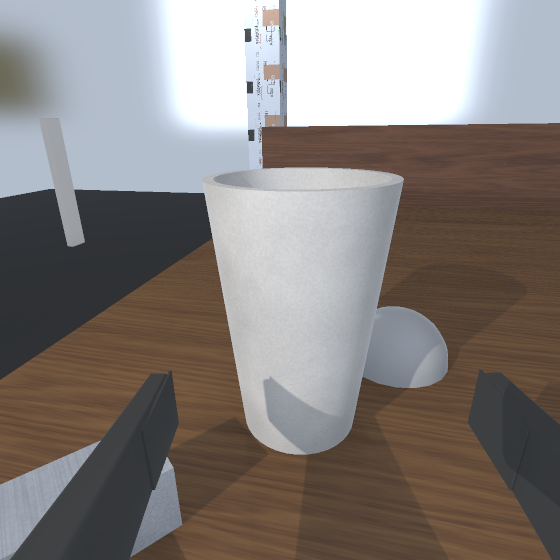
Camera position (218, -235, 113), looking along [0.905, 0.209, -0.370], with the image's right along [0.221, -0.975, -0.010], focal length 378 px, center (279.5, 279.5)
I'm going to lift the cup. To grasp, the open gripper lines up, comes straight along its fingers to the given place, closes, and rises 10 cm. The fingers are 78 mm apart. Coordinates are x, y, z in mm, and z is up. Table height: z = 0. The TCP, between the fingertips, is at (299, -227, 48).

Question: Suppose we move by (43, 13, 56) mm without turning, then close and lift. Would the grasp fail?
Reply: No

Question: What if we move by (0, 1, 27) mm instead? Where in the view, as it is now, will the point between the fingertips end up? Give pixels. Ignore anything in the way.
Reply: (324, 305)

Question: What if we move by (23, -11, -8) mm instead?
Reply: (367, 376)

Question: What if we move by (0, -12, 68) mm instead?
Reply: (396, 114)

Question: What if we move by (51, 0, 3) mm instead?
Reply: (339, 304)

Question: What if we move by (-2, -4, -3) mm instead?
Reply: (336, 415)

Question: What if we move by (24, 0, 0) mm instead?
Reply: (332, 349)

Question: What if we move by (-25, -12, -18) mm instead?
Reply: (364, 549)

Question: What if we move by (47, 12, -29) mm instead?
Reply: (305, 377)
